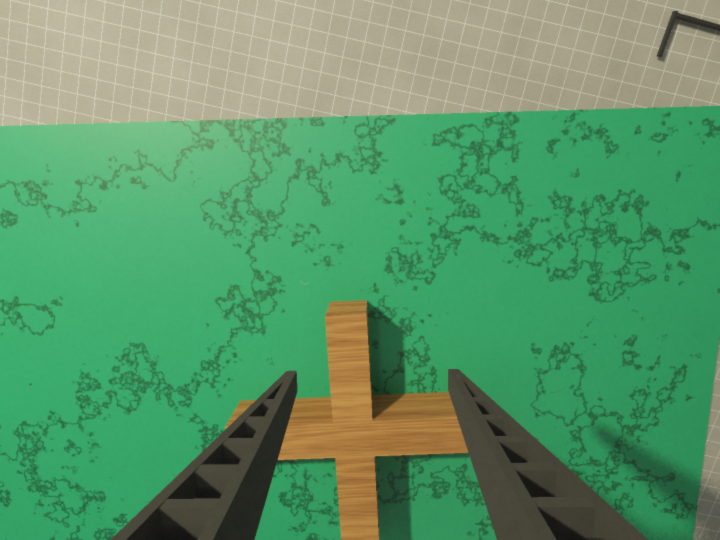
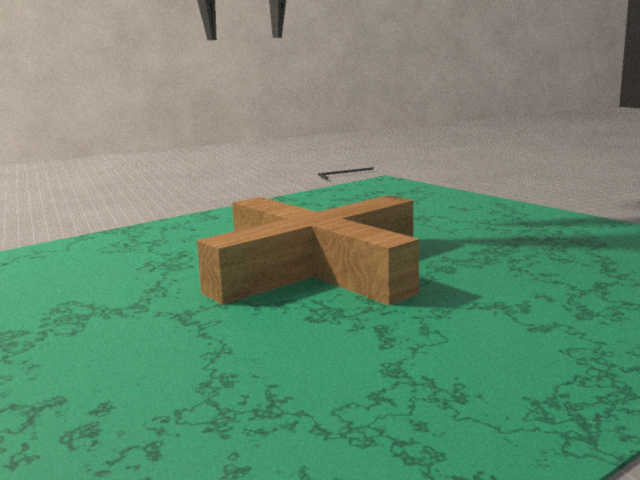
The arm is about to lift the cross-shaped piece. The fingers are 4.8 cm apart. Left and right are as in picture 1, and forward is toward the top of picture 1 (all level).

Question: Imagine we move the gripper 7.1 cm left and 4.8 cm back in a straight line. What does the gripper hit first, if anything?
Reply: Nothing
